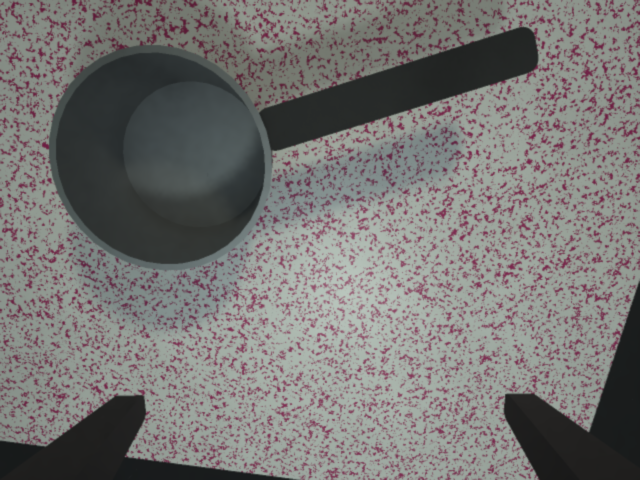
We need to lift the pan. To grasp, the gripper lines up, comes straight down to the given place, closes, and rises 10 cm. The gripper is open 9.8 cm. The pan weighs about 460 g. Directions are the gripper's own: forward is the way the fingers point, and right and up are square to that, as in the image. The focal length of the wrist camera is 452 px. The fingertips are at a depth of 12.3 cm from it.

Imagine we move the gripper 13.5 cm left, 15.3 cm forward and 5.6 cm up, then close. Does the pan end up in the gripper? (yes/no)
yes
